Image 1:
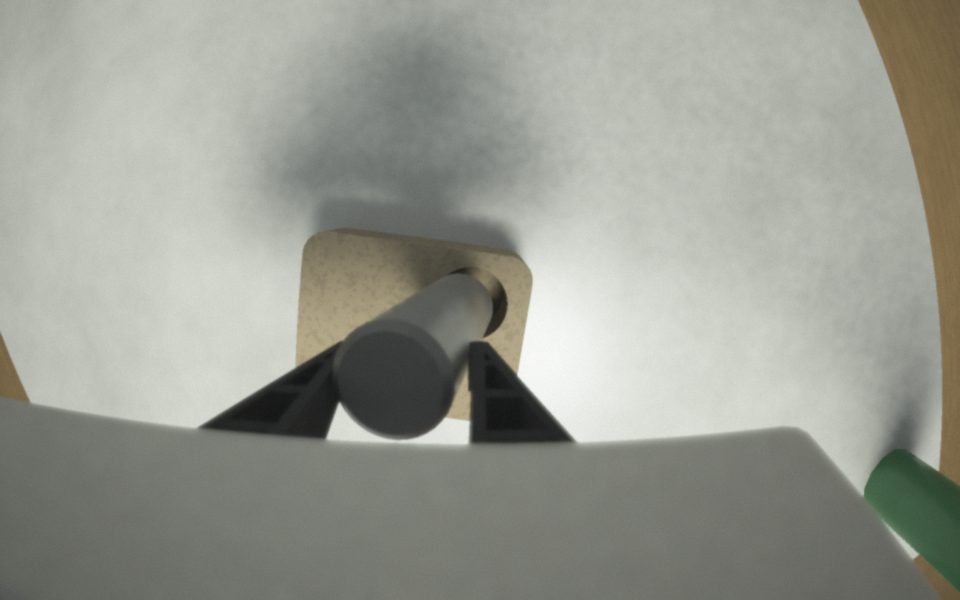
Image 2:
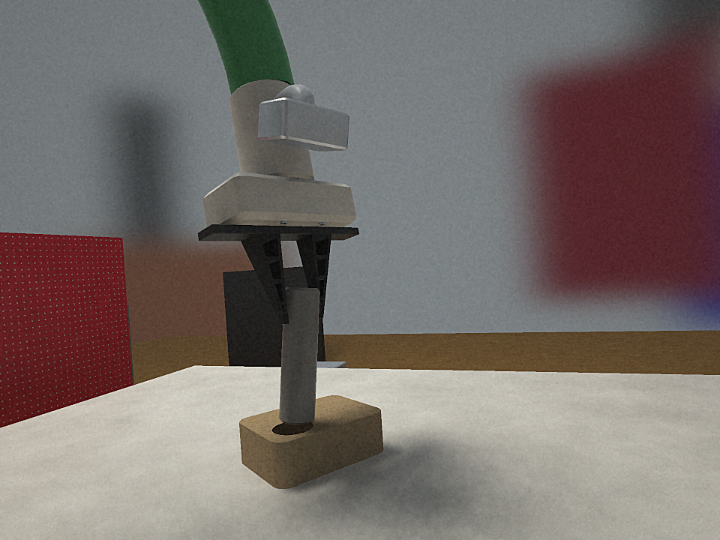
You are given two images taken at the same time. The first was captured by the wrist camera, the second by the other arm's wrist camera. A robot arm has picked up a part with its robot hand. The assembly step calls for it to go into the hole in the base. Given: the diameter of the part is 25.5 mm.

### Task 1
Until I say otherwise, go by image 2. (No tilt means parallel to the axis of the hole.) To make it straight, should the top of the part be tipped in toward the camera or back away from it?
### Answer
It should be tipped 2 degrees in toward the camera.
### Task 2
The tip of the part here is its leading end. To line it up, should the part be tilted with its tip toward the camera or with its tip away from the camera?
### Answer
Tilt it 2° with its tip away from the camera.
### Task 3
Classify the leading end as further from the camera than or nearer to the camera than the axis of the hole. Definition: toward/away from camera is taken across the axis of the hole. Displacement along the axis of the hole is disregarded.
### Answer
Further
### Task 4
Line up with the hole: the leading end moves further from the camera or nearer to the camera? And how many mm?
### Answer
2.4 mm nearer
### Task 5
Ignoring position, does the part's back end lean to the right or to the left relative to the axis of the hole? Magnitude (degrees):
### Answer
6° right
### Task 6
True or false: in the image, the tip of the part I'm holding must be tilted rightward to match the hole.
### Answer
True
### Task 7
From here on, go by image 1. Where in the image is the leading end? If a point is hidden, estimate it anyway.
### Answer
[459, 306]
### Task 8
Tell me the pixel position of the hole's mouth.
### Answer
[470, 304]
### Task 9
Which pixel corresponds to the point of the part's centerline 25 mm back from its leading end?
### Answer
[448, 318]
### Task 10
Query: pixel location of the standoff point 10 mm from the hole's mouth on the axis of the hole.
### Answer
[469, 309]
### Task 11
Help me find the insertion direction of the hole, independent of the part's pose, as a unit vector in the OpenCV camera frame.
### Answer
[0.00, -0.19, 0.98]
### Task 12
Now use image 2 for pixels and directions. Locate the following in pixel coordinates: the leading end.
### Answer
[296, 420]
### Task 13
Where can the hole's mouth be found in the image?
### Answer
[292, 427]
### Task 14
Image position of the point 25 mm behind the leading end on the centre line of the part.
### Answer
[298, 385]
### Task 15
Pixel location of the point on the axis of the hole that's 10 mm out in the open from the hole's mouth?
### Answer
[291, 413]
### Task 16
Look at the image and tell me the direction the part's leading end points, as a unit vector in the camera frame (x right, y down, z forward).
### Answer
[-0.03, 1.00, -0.04]
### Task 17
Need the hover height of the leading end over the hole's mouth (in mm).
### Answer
3.8
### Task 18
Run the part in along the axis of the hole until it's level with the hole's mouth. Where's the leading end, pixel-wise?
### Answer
[297, 425]
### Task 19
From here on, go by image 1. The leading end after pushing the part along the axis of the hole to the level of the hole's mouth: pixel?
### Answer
[460, 304]
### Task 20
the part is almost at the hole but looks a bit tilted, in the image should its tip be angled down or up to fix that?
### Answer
its tip should be angled up.
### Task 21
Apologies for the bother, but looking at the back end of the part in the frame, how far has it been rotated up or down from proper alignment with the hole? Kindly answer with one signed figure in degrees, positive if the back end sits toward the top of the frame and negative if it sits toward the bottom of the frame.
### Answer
+2°
